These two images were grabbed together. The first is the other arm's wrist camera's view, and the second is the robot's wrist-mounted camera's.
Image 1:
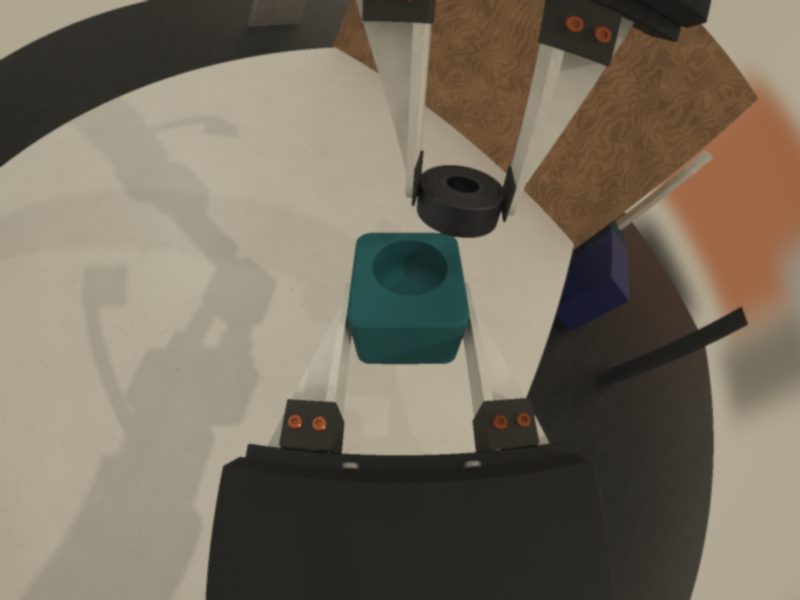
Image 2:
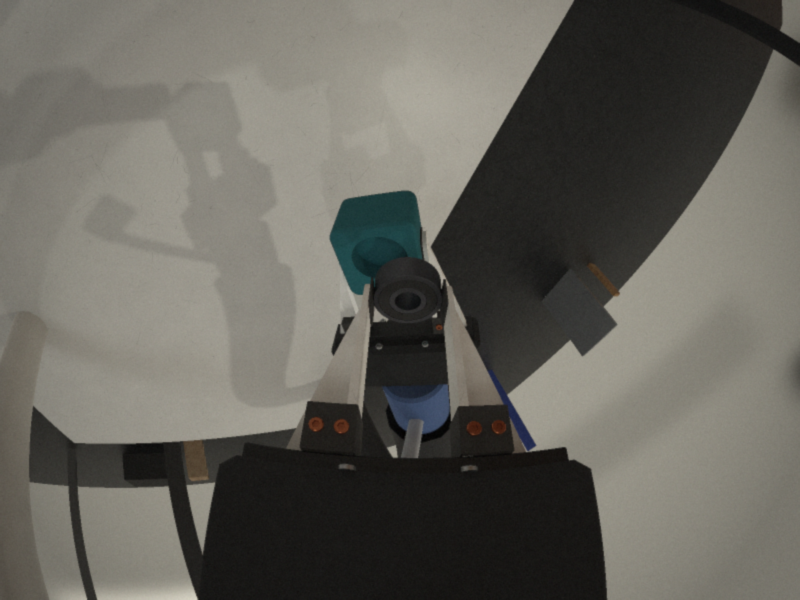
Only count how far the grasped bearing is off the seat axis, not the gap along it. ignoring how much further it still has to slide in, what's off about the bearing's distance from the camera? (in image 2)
it's too close
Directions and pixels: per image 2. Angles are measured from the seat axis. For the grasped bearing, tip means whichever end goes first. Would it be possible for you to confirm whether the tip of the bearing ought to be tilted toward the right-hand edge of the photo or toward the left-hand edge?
It ought to be tilted toward the right-hand edge.
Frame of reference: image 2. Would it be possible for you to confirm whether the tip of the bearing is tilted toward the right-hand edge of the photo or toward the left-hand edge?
It is tilted toward the left-hand edge.
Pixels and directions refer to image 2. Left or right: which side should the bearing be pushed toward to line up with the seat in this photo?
left
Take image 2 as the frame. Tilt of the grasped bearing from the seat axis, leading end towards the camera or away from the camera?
Away
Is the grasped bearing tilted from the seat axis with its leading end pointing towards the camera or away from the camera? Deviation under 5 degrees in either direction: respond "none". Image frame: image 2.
none
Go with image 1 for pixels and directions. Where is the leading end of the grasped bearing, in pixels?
x=457, y=211
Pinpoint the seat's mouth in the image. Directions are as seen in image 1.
x=410, y=265
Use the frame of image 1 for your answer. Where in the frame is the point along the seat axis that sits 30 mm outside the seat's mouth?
x=412, y=207
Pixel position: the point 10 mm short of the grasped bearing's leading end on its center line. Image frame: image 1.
x=462, y=189
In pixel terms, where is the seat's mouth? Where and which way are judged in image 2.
x=379, y=259
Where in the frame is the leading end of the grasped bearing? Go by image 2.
x=407, y=282
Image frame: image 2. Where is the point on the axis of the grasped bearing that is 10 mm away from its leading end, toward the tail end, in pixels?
x=407, y=298
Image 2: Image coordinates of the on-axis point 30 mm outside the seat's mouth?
x=373, y=301
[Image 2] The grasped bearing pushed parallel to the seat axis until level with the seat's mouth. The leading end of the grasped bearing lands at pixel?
x=409, y=249
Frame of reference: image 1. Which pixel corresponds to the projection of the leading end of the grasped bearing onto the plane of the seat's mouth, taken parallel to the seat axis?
x=450, y=257
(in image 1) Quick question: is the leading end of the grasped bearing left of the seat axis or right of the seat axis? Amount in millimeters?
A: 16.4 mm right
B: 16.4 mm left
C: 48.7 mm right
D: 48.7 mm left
A
